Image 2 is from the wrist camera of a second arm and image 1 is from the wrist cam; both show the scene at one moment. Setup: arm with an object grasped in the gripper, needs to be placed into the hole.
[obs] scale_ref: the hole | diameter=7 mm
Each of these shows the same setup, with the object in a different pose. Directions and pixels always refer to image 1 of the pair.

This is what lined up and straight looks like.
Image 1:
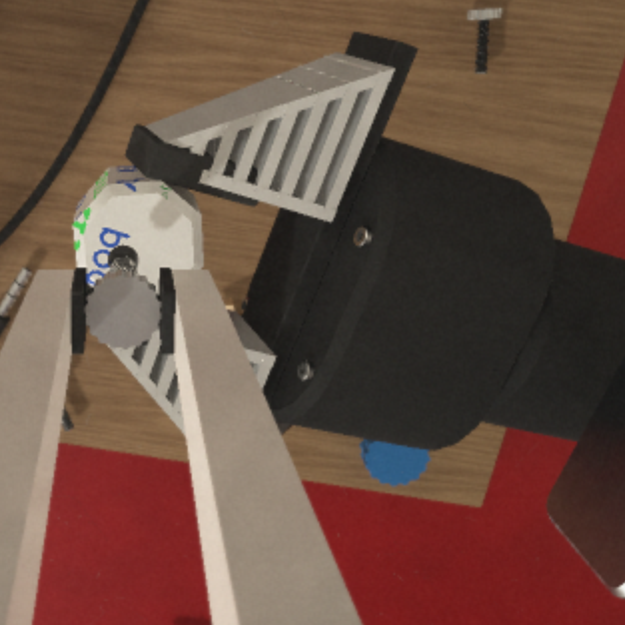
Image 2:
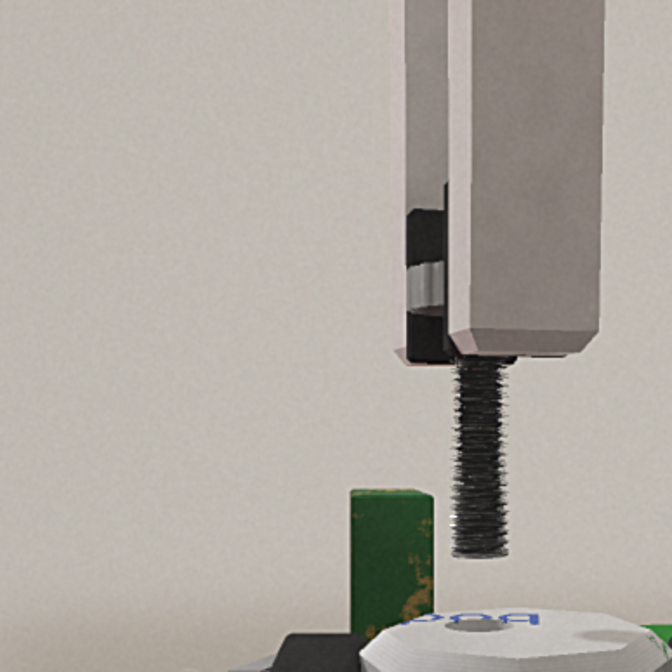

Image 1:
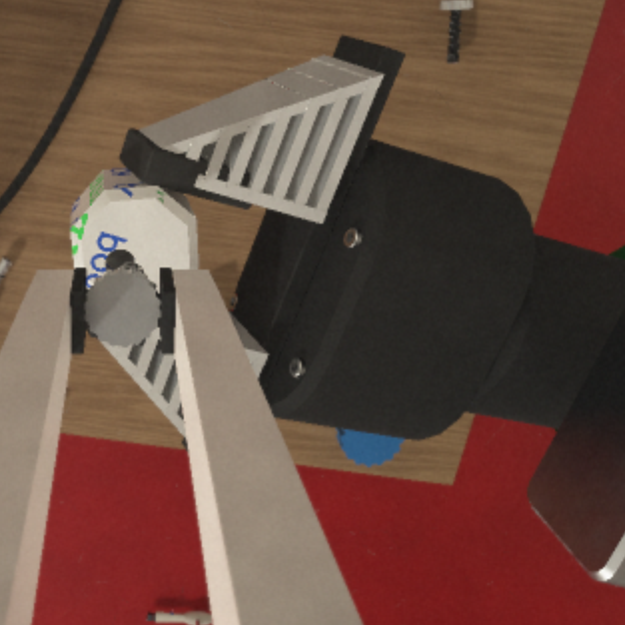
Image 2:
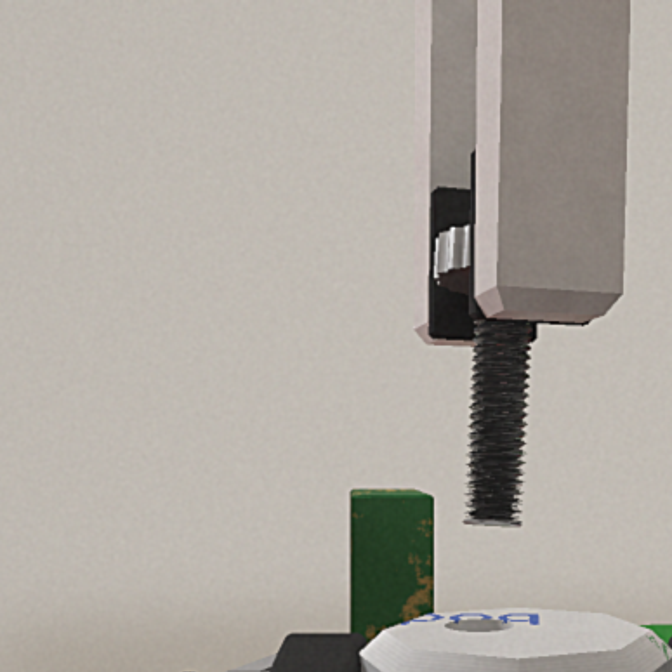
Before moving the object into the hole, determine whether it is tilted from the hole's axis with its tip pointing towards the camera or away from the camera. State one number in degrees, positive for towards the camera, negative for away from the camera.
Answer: -6
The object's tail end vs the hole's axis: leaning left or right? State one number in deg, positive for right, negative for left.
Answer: -5

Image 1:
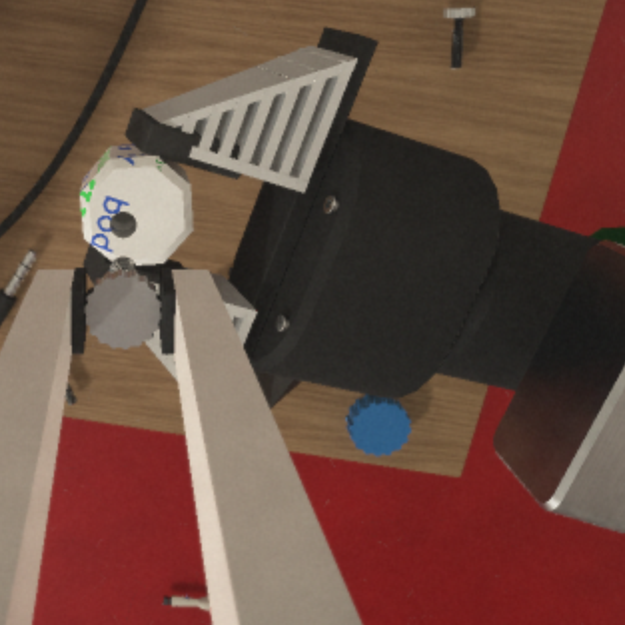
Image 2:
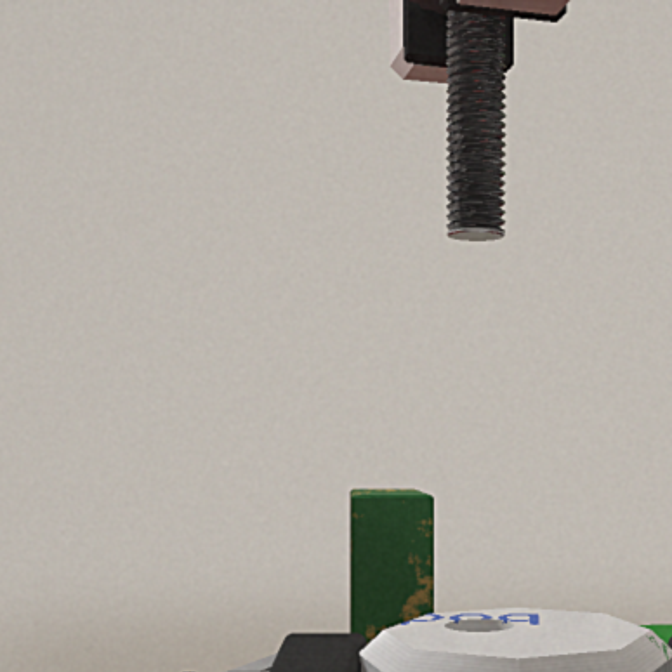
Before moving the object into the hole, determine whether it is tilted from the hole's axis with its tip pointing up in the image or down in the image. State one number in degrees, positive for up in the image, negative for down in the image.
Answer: 0
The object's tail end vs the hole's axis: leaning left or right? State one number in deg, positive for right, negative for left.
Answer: 0

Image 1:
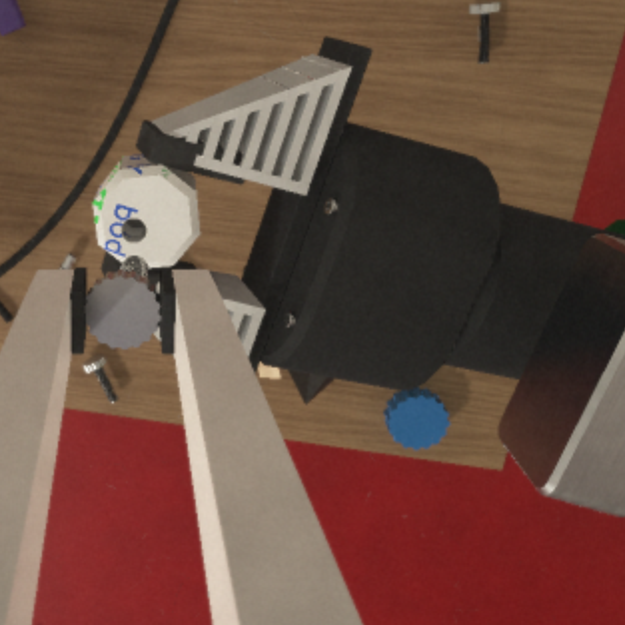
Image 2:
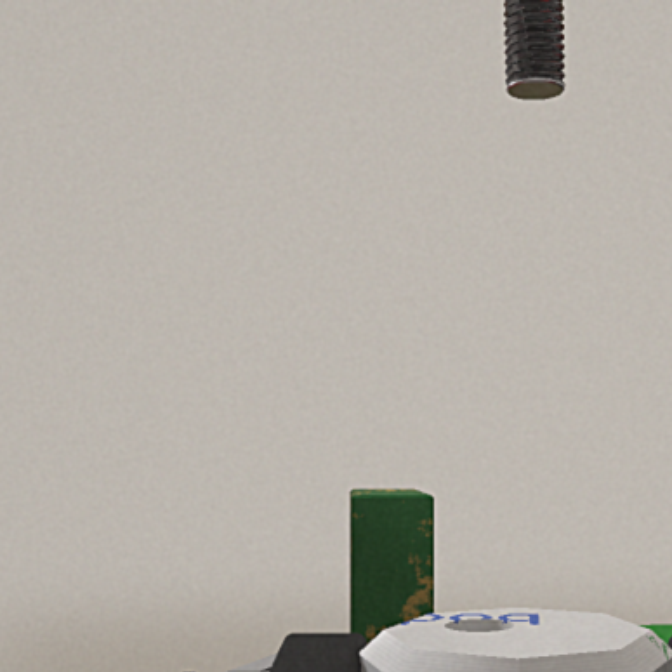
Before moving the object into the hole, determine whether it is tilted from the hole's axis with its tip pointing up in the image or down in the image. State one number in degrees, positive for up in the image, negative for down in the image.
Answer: 1
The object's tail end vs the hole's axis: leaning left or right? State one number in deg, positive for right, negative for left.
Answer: -2
